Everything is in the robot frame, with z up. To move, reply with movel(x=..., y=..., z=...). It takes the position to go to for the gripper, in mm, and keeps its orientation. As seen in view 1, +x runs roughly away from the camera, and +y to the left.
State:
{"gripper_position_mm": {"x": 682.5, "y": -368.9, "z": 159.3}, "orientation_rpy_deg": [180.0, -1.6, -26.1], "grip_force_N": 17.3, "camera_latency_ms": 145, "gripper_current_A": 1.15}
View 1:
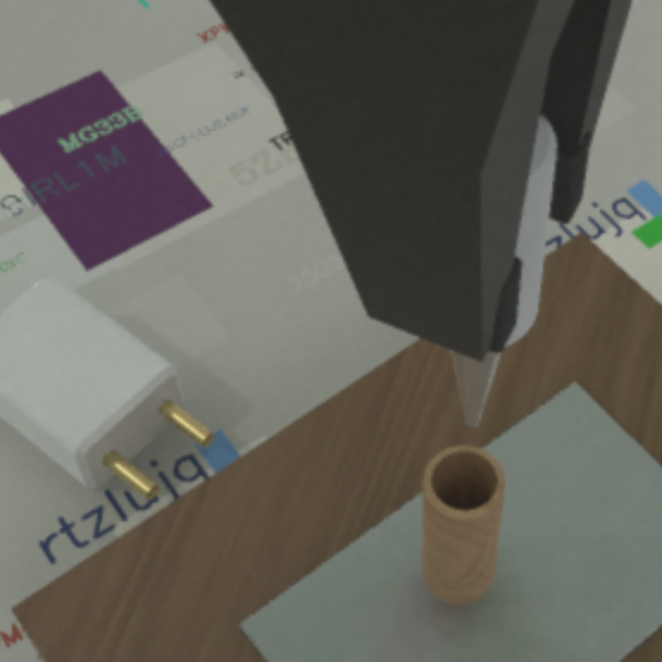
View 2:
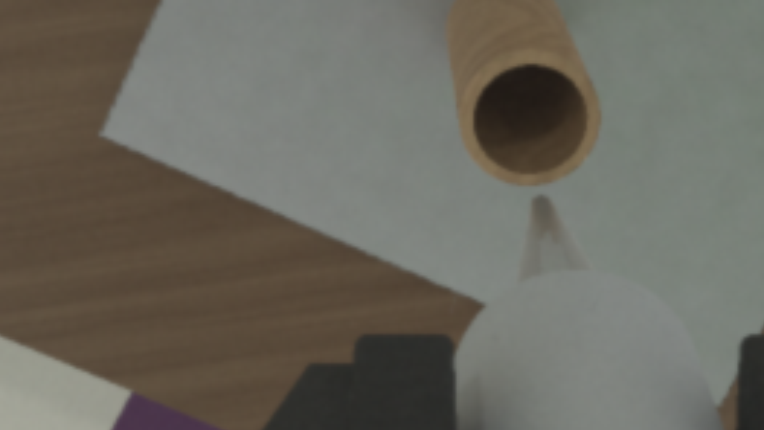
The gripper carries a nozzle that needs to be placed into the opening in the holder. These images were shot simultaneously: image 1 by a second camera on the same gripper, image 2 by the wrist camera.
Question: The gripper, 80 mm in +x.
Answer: movel(x=762.5, y=-368.9, z=159.3)
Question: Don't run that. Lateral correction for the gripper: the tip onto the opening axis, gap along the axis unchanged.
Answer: movel(x=683.9, y=-368.3, z=159.3)
